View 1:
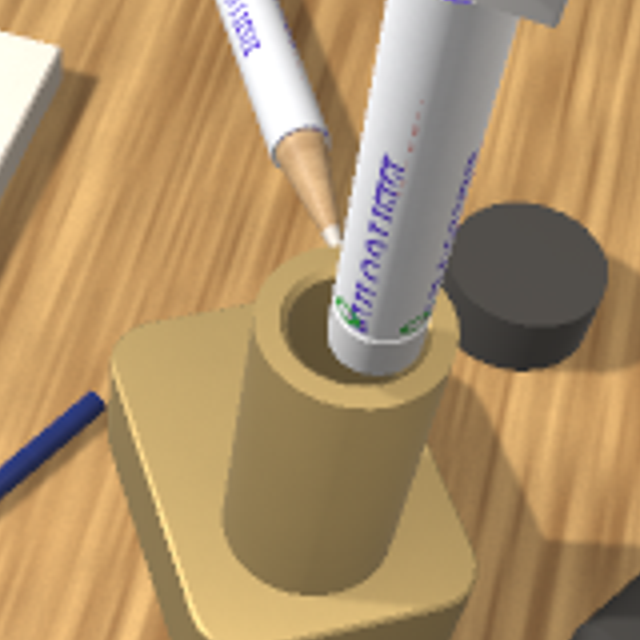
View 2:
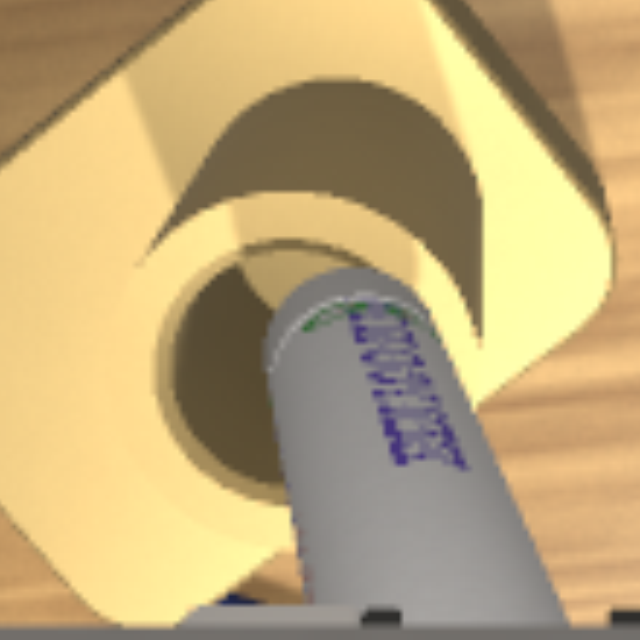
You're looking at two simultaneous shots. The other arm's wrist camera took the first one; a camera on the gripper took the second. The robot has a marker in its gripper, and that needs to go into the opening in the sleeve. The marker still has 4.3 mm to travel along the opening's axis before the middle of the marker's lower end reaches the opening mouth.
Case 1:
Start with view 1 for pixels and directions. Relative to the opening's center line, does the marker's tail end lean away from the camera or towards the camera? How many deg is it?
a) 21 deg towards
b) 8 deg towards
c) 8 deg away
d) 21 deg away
b

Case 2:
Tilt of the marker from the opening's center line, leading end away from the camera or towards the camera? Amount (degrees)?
away, 8 deg

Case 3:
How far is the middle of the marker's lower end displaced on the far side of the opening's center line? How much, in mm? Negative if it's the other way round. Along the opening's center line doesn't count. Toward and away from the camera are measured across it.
-4.9

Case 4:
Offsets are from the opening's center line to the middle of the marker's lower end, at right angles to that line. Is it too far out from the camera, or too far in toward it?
Too far in toward the camera, 4.9 mm.

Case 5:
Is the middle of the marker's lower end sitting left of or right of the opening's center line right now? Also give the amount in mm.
right, 2.6 mm
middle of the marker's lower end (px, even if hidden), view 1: [374, 337]
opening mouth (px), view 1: [356, 324]
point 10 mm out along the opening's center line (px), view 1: [368, 273]
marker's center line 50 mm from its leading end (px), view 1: [438, 68]
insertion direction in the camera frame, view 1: [-0.05, 0.50, 0.86]
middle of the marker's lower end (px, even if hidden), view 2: [351, 348]
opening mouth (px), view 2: [292, 375]
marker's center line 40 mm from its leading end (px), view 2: [414, 557]
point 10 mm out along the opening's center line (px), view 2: [279, 418]
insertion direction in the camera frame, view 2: [0.01, -0.27, 0.96]
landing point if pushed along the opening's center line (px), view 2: [354, 331]
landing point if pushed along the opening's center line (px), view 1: [368, 358]

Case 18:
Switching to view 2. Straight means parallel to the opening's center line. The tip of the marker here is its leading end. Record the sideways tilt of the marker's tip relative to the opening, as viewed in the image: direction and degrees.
Left, 8°

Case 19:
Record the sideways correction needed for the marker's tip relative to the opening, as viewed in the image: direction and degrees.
Right, 8°
